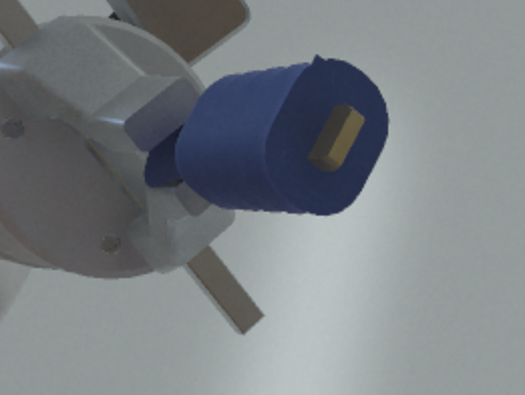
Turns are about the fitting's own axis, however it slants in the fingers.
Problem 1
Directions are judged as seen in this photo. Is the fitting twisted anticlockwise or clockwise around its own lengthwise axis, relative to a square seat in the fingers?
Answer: anticlockwise
